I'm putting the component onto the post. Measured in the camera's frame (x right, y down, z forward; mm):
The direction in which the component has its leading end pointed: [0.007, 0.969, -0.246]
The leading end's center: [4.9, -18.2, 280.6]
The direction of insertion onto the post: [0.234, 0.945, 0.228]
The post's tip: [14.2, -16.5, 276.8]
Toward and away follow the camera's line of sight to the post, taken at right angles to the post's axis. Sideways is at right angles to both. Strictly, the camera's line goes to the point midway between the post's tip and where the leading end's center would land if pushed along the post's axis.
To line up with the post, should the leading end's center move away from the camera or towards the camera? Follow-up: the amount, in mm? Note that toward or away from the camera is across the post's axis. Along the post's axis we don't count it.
Towards, 4.2 mm
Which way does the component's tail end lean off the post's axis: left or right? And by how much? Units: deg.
Right, 11.7 deg
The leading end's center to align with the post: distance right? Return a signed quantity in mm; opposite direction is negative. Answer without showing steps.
8.8
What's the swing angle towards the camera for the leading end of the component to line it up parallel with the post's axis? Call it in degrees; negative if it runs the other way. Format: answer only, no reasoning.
-28.3
